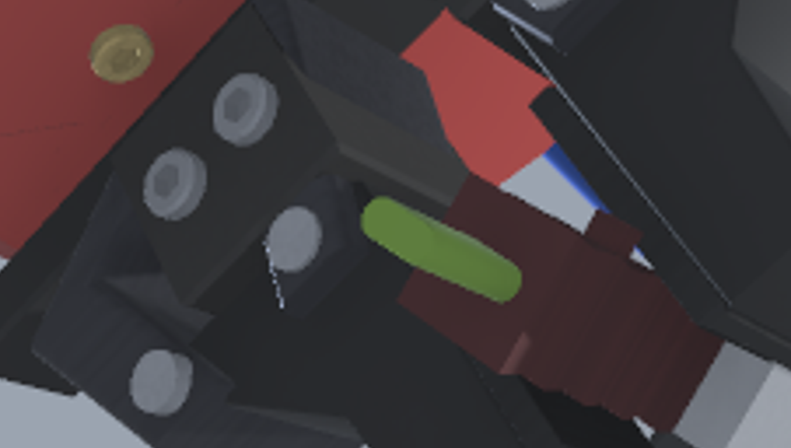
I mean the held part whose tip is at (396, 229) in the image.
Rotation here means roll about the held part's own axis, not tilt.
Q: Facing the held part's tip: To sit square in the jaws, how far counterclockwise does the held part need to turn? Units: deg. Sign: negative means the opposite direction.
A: -20
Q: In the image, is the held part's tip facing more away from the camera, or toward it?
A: toward
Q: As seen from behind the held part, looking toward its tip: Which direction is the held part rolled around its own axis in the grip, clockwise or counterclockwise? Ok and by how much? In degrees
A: clockwise, 20°
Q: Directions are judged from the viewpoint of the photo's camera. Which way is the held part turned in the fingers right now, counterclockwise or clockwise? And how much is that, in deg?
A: counterclockwise, 20°
